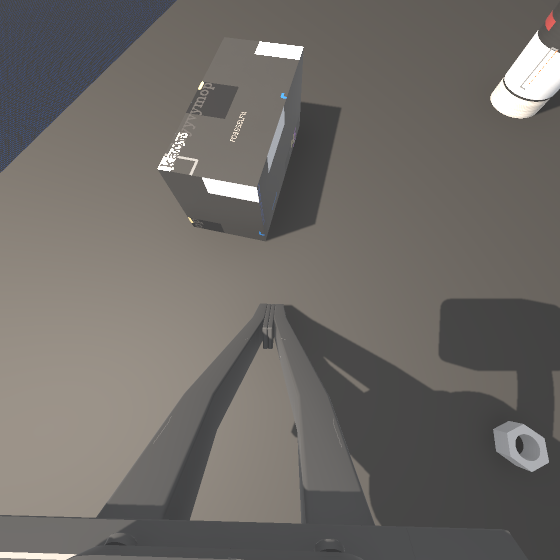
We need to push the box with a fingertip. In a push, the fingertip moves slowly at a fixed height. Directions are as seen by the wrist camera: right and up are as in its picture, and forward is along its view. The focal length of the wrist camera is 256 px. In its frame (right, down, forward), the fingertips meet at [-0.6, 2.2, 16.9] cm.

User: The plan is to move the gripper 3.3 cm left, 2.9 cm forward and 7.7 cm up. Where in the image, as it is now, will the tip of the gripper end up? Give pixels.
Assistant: [230, 208]

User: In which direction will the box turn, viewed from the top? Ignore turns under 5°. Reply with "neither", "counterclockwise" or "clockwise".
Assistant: clockwise

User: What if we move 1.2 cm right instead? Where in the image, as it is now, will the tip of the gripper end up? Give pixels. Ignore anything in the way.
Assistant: [289, 312]

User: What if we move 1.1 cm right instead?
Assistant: [288, 312]

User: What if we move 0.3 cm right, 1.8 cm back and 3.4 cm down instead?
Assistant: [275, 374]

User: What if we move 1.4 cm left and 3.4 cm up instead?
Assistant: [251, 260]
